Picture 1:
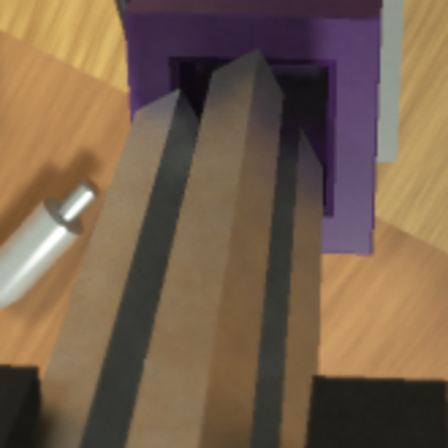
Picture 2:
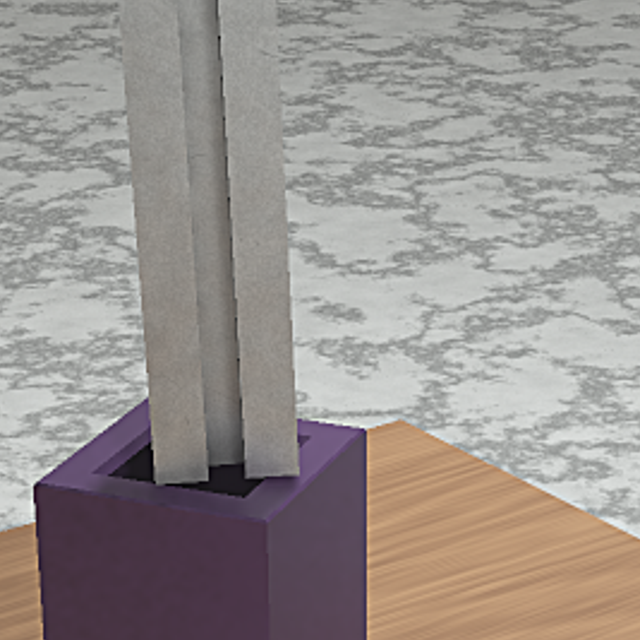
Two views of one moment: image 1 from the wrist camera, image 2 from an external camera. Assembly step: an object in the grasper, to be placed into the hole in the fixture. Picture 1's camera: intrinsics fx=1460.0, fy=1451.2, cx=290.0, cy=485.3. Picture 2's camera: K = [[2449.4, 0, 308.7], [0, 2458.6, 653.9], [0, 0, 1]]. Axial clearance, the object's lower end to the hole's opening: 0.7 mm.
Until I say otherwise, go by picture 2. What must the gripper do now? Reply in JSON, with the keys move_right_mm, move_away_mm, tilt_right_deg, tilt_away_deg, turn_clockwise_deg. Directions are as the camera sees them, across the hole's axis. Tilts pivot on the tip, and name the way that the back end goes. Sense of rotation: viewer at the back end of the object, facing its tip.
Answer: {"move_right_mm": -3.0, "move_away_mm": 1.4, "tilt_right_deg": 2, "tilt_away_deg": -1, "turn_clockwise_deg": 28}
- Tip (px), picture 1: (230, 140)
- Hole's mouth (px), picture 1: (253, 139)
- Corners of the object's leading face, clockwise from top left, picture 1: (135, 111), (258, 47), (323, 169), (204, 226)
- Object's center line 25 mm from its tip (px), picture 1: (218, 207)
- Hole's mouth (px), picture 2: (203, 454)
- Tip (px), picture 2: (224, 452)
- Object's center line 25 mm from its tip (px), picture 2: (213, 283)
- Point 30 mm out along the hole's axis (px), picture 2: (196, 251)
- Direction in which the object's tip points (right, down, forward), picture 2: [0.04, 0.89, 0.45]
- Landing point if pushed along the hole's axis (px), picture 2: (224, 457)
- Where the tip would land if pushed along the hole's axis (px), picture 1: (231, 138)
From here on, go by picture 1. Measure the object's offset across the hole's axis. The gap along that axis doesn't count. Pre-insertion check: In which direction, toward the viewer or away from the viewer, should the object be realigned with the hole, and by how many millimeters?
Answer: Toward the viewer, 0.8 mm
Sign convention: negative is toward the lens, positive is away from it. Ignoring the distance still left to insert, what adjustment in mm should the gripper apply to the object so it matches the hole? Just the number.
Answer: -0.8
